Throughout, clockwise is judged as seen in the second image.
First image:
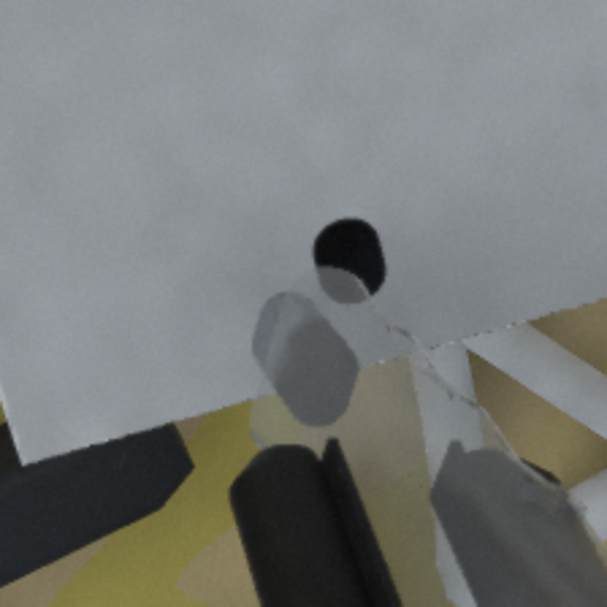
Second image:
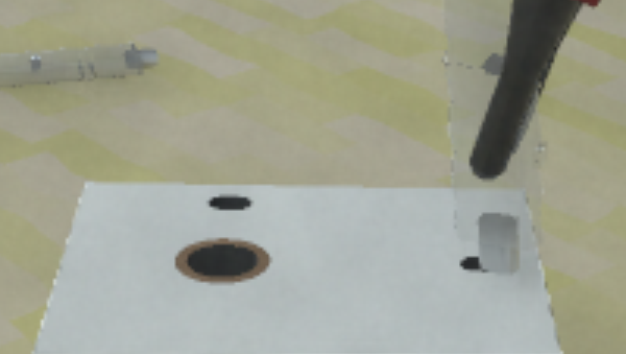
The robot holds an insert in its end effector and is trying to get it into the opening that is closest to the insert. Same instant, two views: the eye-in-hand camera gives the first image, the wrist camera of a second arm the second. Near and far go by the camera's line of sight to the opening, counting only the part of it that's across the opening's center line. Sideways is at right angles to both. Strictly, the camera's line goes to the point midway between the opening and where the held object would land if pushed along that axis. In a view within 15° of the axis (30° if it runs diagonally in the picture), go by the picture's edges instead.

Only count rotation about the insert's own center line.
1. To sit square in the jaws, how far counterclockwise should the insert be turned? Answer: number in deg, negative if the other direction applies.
+10
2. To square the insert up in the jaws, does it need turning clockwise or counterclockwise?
Counterclockwise
